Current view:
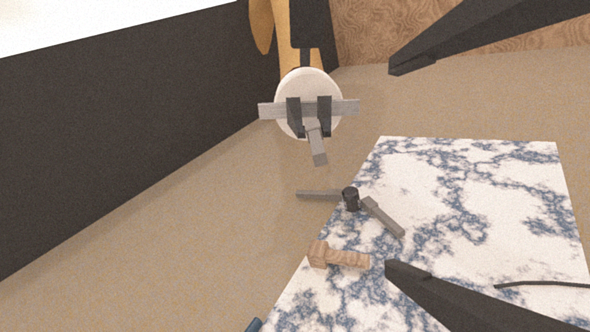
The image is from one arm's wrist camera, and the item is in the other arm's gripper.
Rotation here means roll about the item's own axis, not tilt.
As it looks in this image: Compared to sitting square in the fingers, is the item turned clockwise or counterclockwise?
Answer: Counterclockwise
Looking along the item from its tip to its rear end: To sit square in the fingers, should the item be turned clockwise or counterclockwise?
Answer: Clockwise
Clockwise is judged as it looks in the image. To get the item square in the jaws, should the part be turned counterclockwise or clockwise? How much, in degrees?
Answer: Clockwise, 12°
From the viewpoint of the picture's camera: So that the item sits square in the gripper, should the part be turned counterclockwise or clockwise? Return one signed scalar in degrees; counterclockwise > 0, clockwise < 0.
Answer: -12
